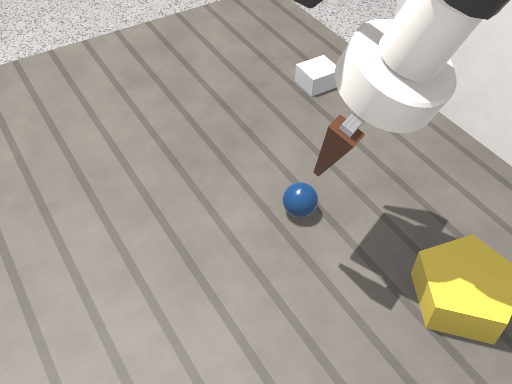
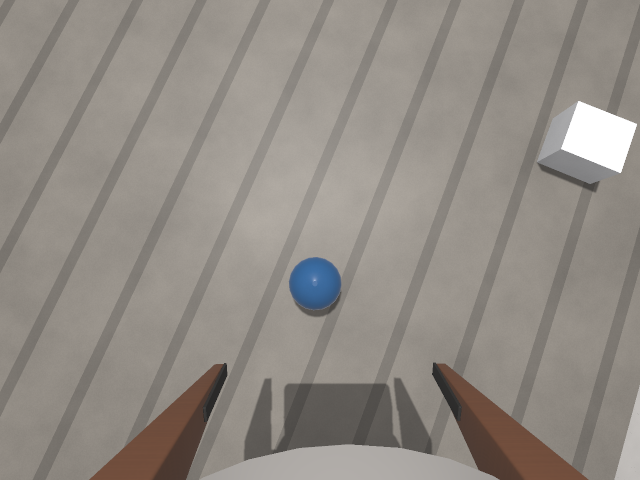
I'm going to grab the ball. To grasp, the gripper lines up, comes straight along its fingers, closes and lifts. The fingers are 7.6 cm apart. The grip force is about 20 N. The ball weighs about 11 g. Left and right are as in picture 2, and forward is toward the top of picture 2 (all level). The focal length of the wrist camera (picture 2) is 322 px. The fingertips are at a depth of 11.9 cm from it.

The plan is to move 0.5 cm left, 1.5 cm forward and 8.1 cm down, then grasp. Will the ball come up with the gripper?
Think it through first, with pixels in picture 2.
Open fingertips: (256, 308) and (378, 307)
Their height above the table: 1.5 cm
Way in: clear.
The fingers overlap it by 0.7 cm from their tips.
They meet a corner or a slope.
That's too steep for friction to hold.
Answer: No
